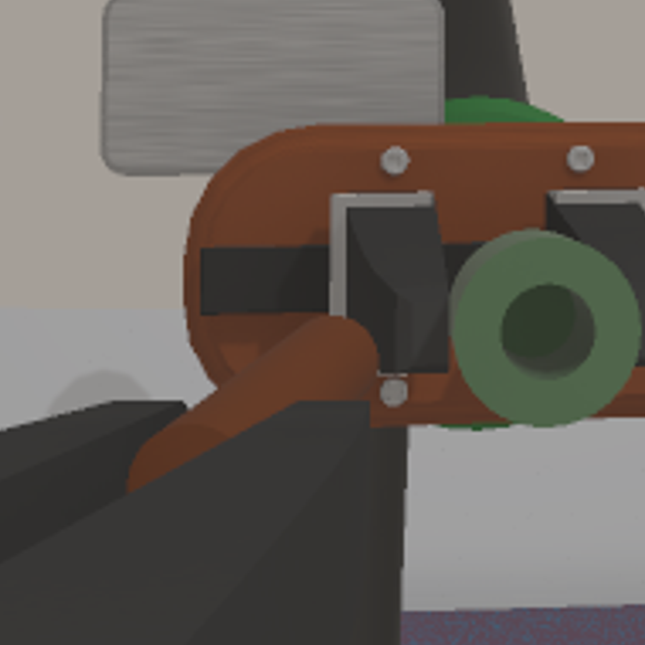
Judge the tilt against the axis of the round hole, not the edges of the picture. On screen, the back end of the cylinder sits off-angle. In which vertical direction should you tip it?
Up
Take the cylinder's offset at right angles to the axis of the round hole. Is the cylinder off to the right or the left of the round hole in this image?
The left
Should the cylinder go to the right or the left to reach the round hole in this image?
The right
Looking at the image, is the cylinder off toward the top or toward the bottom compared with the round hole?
It's off toward the bottom of the image.
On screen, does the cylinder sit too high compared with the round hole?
No
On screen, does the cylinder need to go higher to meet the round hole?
Yes
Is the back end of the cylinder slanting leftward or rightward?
It slants leftward.
